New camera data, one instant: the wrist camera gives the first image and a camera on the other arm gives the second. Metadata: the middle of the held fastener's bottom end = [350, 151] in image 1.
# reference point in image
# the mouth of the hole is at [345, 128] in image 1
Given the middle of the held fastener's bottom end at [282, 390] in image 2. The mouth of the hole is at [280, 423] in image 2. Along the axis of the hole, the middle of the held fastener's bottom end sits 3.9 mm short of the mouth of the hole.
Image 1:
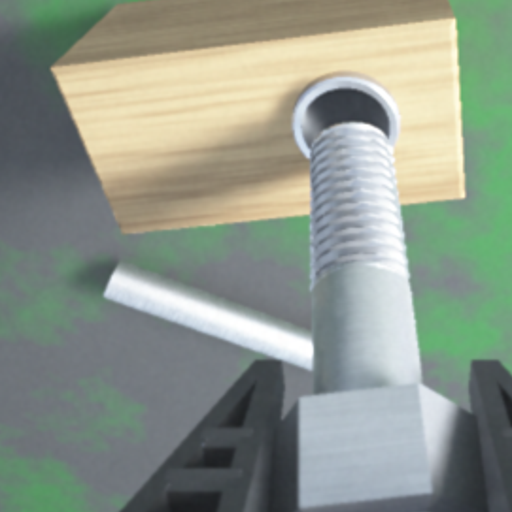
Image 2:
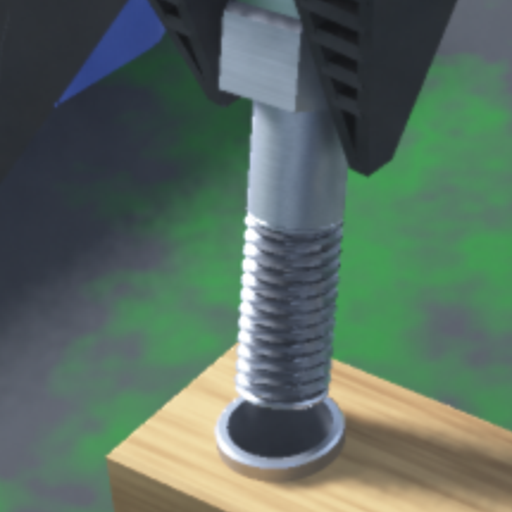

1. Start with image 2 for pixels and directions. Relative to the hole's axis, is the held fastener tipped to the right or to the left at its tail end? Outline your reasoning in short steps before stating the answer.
Tip at [282, 390]
30 mm back along its center line: [299, 164]
If it were straight, that would be at [265, 191]
The difference has a component of 36.8 px to the right
At about 8.57 px/mm, that's 36.8 / 8.57 = 4.3 mm
Its tail end leans asin(4.3 / 30) = 8° that way, so its tip points to the left
Answer: Right
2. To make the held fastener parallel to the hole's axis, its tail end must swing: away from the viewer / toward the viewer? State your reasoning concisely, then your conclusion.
If it were straight, the held fastener would be seen about 50° from end-on
It's seen about 64° from end-on
Its tail end leans 64 - 50 = 14° away from the viewer, so its tip points toward the viewer
Answer: Toward
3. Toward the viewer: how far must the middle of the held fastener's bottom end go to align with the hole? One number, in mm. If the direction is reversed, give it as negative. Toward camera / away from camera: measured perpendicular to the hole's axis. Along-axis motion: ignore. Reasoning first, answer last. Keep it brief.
Image 2: tip at [282, 390], hole at [280, 423]
Image 1: tip at [350, 151], hole at [345, 128]
Let g be the gap along the axis, d the offset away from image 2's camera, and s the offset to the right in image 2
s ≈ 0.6 mm
In image 2 it looks 4.0 mm out along the axis: 0.76 g + 0.65 d = 4.0
In image 1 it looks 0.9 mm across the axis (right is positive): 0.78 d - 0.62 s = 0.9
Solving: g = 3.9 mm, d = 1.6 mm
Answer: 1.6
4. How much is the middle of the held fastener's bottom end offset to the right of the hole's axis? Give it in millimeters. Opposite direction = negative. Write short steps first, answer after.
Tip at [282, 390], hole at [280, 423]
Gap along the axis ≈ 3.9 mm
Pushed straight in, it lands at [284, 414]
Its miss has a component of 5.2 px to the right
Scale that way ≈ 8.11 px/mm
Offset = 5.2 / 8.11 = 0.6 mm
Answer: 0.6
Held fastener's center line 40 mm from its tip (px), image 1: [370, 426]
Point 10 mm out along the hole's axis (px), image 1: [343, 163]
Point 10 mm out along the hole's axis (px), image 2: [274, 360]
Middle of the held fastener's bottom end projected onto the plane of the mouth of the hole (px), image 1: [351, 138]
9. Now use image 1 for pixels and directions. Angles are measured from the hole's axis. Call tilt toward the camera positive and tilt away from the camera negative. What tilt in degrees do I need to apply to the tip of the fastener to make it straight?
-15°
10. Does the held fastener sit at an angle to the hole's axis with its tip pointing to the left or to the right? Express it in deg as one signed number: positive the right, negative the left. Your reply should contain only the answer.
-5
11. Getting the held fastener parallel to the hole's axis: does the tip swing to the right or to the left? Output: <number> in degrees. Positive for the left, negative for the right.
-5
